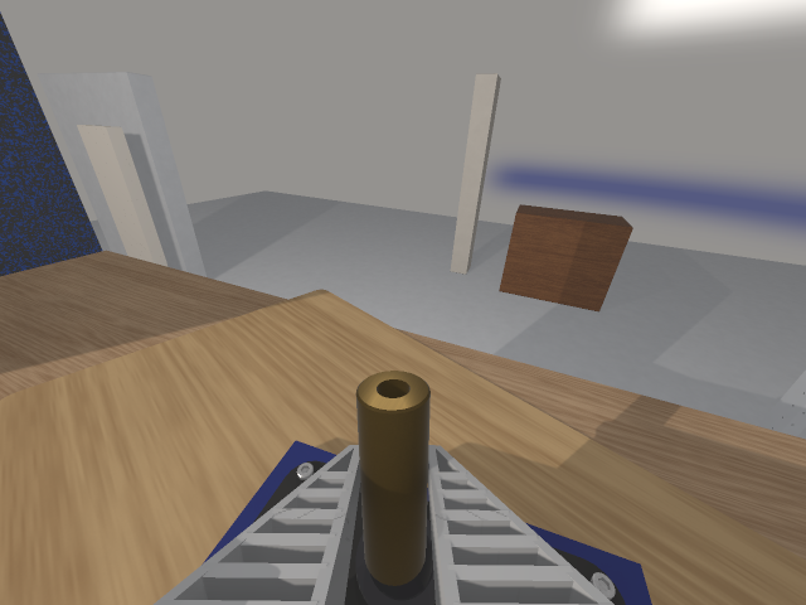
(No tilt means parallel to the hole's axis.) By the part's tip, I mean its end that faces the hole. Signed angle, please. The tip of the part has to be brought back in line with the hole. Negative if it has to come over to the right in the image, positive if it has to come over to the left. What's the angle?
4°
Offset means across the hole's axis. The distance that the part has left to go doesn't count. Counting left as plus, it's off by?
2 mm
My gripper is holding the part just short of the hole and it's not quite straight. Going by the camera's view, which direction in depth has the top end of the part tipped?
Away from the camera
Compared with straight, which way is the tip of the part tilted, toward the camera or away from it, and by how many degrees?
Toward the camera, 11°
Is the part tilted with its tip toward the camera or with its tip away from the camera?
It's tilted 11° with its tip toward the camera.
